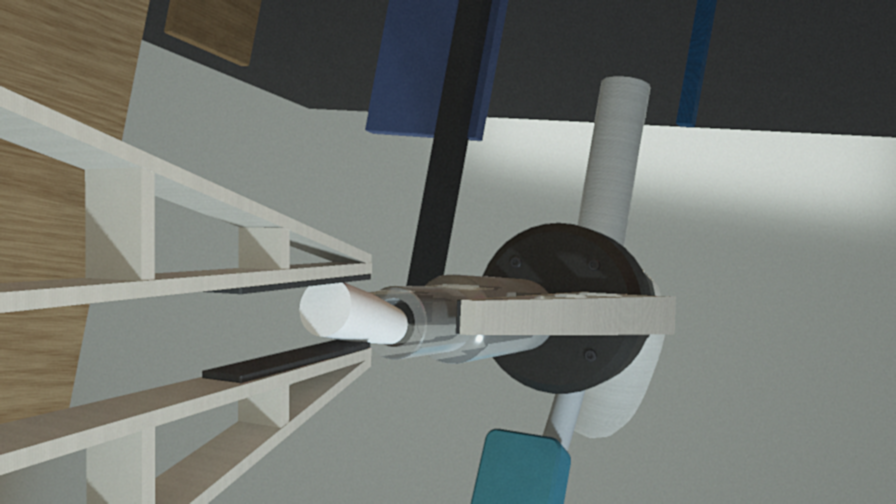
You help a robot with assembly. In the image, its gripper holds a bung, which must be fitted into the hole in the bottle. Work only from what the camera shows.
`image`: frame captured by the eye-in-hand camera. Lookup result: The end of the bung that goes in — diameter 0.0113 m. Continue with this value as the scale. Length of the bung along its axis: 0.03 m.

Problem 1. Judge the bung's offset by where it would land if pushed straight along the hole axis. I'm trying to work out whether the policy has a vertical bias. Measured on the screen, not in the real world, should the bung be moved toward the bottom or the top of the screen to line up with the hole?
Top

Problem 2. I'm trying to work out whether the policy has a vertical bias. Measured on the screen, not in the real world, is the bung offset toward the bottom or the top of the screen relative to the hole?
Bottom

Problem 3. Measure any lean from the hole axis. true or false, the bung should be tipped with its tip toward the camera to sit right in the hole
true

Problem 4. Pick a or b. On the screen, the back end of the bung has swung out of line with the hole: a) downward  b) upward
b

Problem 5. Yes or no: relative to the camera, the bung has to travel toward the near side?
No

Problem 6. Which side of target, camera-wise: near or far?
Near.

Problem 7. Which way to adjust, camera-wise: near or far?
Far.
